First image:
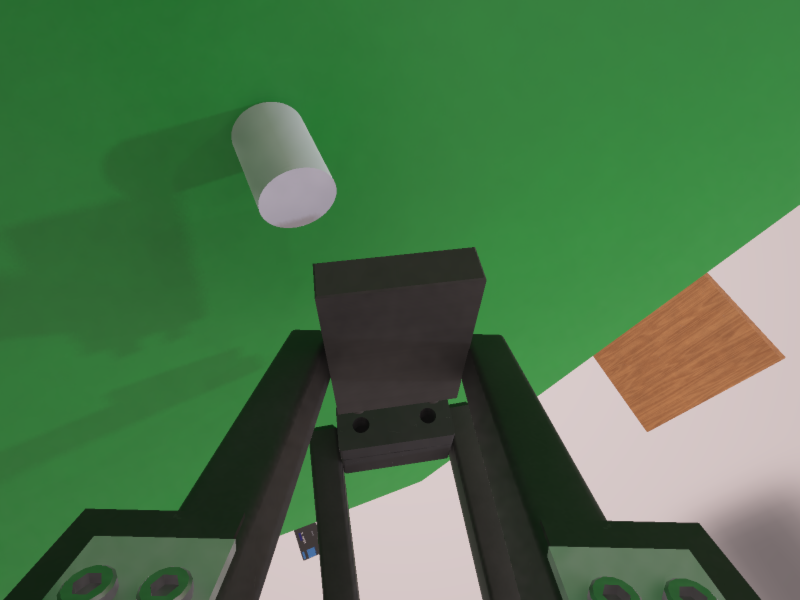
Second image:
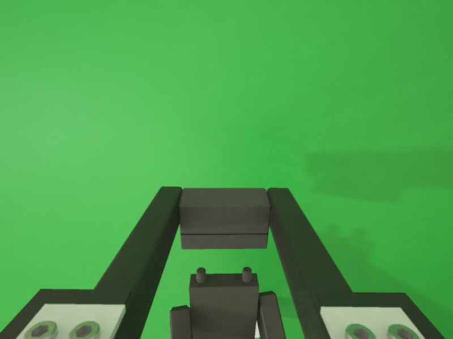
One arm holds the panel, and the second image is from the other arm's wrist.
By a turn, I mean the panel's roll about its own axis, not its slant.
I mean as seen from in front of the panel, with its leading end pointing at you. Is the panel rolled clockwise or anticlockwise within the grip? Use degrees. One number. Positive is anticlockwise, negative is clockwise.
-10
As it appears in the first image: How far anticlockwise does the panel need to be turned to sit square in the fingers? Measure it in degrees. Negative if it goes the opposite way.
-10
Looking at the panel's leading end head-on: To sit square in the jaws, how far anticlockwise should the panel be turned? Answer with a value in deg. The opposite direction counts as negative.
10
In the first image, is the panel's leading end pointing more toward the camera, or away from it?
away
